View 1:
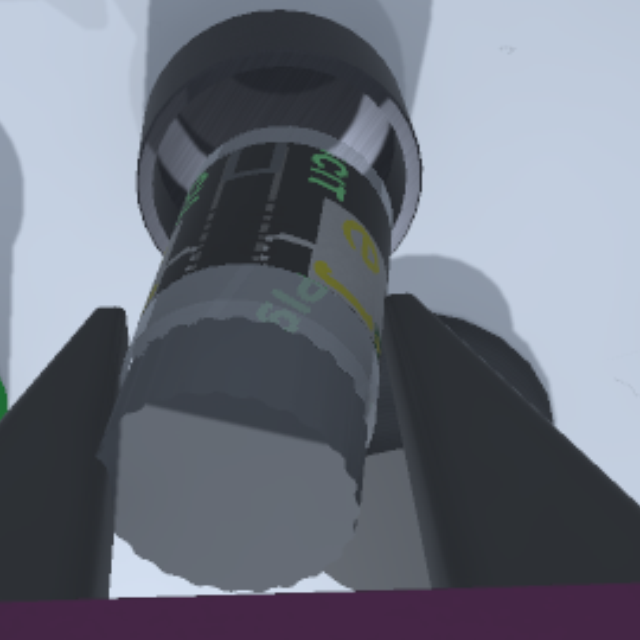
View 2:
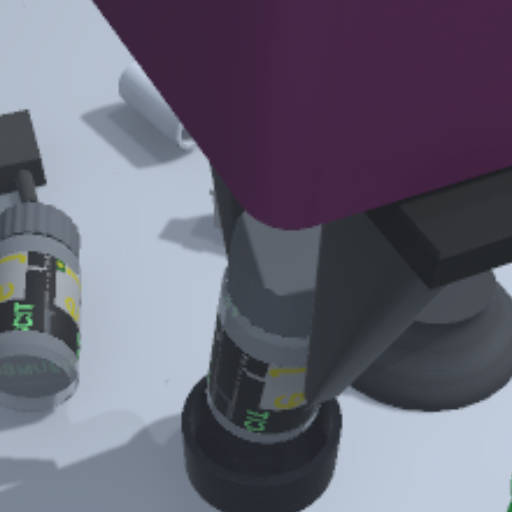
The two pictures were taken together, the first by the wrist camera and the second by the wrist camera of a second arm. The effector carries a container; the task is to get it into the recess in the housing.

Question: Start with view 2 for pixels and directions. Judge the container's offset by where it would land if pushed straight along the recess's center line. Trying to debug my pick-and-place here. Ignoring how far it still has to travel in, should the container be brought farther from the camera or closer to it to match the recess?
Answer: Closer

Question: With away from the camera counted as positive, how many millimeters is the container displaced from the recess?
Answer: 1.5 mm

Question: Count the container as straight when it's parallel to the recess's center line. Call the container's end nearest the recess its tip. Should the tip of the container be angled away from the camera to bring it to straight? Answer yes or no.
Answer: no

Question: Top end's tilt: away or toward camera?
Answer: toward

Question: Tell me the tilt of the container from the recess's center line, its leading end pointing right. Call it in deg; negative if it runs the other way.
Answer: -6.6
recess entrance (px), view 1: (278, 186)
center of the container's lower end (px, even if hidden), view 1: (289, 212)
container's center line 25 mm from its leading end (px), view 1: (265, 318)
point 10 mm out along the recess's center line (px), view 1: (281, 220)
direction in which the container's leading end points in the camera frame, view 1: [0.20, -0.55, 0.81]
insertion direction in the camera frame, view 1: [0.04, -0.51, 0.86]
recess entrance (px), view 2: (261, 417)
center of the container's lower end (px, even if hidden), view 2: (262, 396)
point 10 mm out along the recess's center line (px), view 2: (261, 391)
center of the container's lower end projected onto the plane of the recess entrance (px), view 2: (261, 412)
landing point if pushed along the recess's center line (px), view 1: (287, 191)

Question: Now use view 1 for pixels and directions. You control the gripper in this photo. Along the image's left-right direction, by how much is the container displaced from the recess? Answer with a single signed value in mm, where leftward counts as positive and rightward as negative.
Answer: -1.2 mm

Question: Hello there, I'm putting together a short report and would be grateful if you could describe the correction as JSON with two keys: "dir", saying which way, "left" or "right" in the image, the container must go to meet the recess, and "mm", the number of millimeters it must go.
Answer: {"dir": "left", "mm": 1.2}

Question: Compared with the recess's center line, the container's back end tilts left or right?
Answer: left
